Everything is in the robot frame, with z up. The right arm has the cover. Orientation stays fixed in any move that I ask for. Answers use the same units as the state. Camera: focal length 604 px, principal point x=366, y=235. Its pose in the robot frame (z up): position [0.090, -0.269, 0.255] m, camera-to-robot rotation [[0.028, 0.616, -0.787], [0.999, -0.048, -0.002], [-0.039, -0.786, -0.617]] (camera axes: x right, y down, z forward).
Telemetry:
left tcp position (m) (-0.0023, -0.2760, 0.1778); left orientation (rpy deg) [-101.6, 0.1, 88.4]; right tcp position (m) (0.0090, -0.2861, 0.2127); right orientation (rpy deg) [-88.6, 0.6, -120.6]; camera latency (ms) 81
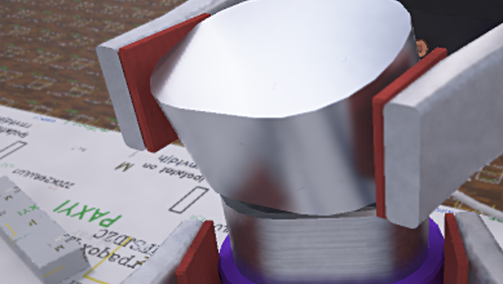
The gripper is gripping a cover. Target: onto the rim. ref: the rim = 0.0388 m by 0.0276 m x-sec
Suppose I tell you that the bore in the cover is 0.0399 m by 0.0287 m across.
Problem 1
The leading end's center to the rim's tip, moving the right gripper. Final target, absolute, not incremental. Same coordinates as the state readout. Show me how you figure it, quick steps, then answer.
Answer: Now at (0.0090, -0.2861, 0.2127)
Move by (-0.0017, 0.0013, -0.0079)
x: 0.0090 - 0.0017 = 0.0073
y: -0.2861 + 0.0013 = -0.2848
z: 0.2127 - 0.0079 = 0.2048
Final answer: (0.0073, -0.2848, 0.2048)
